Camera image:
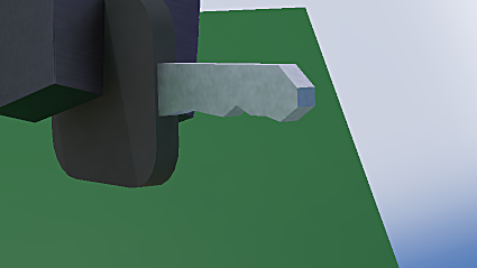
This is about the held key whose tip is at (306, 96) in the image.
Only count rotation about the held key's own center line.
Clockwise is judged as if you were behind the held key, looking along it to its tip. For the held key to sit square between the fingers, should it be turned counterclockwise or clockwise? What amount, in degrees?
15° counterclockwise
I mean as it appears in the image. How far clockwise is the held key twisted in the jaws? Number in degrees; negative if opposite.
-15
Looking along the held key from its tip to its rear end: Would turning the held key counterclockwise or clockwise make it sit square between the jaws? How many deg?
15° clockwise
